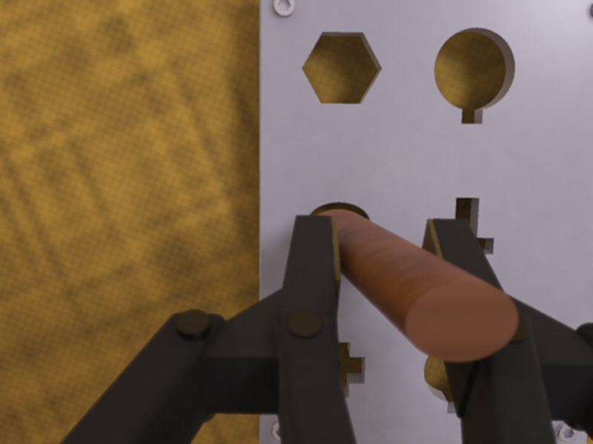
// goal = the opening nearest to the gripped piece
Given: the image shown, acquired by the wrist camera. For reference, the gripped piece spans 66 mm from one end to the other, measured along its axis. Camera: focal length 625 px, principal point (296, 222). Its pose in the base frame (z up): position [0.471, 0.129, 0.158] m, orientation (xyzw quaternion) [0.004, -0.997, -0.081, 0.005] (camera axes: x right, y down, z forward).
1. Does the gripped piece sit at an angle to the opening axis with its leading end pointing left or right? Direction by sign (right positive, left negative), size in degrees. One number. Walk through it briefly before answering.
Leading end at (337, 231)
50 mm back along its center line: (415, 287)
If it were straight, that would be at (363, 291)
The difference has a component of 53.0 px right
At about 6.85 px/mm, that's 53.0 / 6.85 = 7.7 mm
Its rear end leans asin(7.7 / 50) = 9° that way, so its leading end points left
=> -9

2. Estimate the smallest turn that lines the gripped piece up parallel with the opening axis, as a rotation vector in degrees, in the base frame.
[-1, 9, 0]

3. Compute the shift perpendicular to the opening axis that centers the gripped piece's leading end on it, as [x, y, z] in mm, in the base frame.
[-0.5, -0.6, 0.0]

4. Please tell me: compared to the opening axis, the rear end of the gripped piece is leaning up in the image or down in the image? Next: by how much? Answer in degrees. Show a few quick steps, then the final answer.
Leading end at (337, 231)
50 mm back along its center line: (415, 287)
If it were straight, that would be at (363, 291)
The difference has a component of 2.6 px up in the image
At about 6.64 px/mm, that's 2.6 / 6.64 = 0.4 mm
Its rear end leans asin(0.4 / 50) = 0° that way
=> 0°

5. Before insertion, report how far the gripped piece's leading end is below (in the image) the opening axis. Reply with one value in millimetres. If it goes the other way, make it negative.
0.6

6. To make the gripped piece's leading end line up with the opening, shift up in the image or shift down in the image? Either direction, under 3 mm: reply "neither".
neither

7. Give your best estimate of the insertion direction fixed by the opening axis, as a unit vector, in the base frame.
[0.00, 0.00, -1.00]

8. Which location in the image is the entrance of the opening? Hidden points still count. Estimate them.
(338, 225)

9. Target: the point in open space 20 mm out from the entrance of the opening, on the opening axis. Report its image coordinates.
(346, 241)

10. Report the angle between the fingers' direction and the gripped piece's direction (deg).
30

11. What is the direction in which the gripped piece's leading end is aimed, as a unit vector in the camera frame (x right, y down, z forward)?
[-0.16, -0.15, 0.98]

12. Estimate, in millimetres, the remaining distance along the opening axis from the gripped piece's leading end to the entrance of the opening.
Can't tell exactly when looking along the axis: roughly 0 to 11 mm. A side view would settle it.

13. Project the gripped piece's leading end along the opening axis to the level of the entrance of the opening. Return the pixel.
(336, 227)
